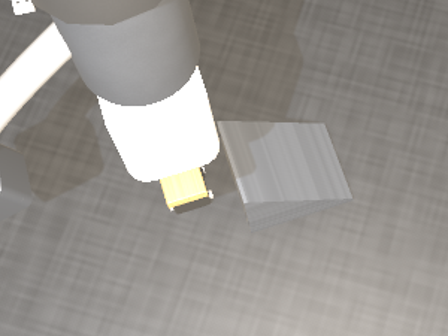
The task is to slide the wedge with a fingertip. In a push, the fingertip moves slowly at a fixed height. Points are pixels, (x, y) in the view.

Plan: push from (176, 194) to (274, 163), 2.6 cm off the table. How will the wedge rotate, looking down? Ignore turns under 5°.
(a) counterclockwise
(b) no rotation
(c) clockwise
b
